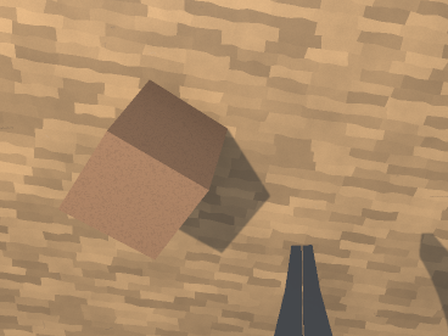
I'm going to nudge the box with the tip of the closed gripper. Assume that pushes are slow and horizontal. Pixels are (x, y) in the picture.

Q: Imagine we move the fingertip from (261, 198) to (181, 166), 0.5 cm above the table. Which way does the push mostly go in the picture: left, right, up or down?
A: left

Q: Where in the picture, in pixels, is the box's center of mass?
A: (152, 164)

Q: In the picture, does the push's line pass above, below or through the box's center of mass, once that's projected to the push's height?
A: Below it

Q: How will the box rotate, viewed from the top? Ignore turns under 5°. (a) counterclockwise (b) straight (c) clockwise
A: c
